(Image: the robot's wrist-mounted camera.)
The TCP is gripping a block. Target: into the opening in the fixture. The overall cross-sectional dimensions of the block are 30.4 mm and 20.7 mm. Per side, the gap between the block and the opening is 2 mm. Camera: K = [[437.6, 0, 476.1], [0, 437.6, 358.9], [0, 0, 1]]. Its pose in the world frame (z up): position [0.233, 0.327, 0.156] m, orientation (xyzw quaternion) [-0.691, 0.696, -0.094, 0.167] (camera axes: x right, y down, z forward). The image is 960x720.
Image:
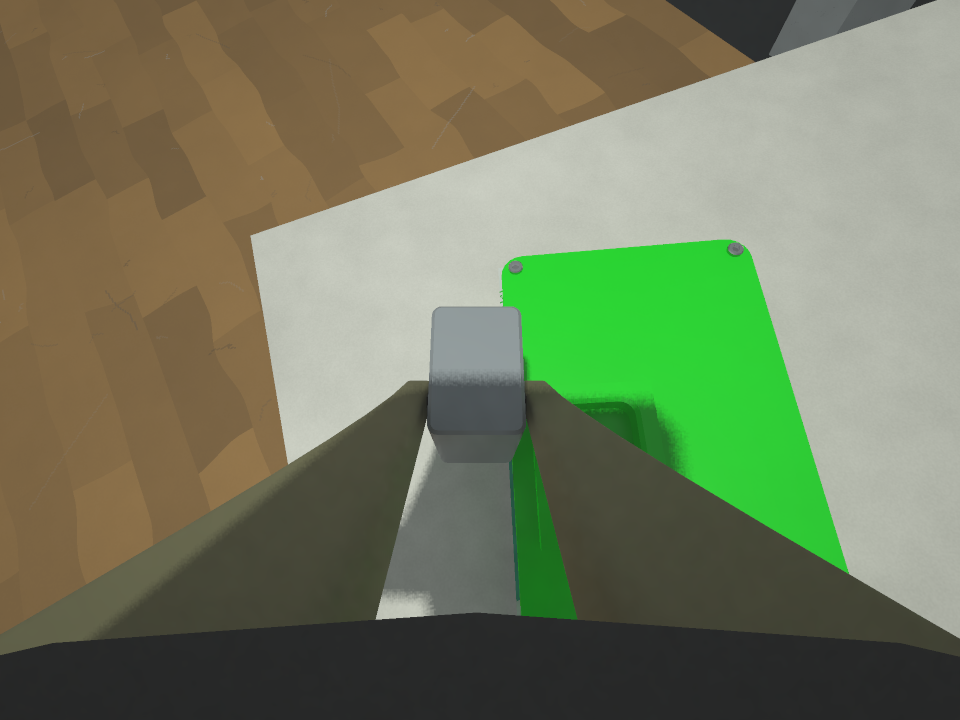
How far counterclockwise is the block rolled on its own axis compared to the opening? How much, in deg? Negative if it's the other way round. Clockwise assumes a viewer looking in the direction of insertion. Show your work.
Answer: Across its leading end, its midline runs from (443, 410) to (509, 410)
Matched to the opening, that would run from (443, 411) to (509, 409)
So it's rolled about 2° clockwise
Answer: -2
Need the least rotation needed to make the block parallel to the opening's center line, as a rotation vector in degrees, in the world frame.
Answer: [-6, -2, 0]
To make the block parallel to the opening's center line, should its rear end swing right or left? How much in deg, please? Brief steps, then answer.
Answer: Leading end at (476, 410)
30 mm back along its center line: (476, 373)
If it were straight, that would be at (463, 377)
The difference has a component of 13.4 px right
At about 4.33 px/mm, that's 13.4 / 4.33 = 3.1 mm
Its rear end leans asin(3.1 / 30) = 6° that way, so its leading end points left
Answer: 6° left
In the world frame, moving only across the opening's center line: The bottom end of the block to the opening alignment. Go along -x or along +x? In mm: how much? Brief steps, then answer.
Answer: Move right ≈ 34.4 mm, along [0.01, -1.00, 0.00]
Move down in the image ≈ 14.2 mm, along [-1.00, -0.01, 0.00]
x: 34.4 × 0.01 + 14.2 × -1.0 = -13.9 mm
Answer: 13.9 mm -x
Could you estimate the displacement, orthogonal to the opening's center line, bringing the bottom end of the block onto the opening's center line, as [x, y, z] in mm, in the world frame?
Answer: [-13.8, -34.6, 0.0]
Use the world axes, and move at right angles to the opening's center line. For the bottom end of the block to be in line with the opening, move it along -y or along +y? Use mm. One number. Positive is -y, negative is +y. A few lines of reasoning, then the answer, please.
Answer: Move right ≈ 34.4 mm, along [0.01, -1.00, 0.00]
Move down in the image ≈ 14.2 mm, along [-1.00, -0.01, 0.00]
y: 34.4 × -1.0 + 14.2 × -0.01 = -34.5 mm
Answer: 34.5
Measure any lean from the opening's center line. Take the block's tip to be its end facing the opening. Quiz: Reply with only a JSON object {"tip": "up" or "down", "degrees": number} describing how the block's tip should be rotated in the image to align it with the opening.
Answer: {"tip": "up", "degrees": 2}
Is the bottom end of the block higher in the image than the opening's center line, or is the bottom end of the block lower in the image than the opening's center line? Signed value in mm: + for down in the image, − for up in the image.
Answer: -14.2
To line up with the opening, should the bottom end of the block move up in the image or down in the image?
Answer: down
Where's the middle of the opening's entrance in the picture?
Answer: (599, 460)
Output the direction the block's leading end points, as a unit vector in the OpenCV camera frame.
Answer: [0.00, 0.39, 0.92]
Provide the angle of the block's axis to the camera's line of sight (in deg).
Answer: 16
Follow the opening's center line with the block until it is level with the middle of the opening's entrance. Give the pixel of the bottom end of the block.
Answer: (478, 414)
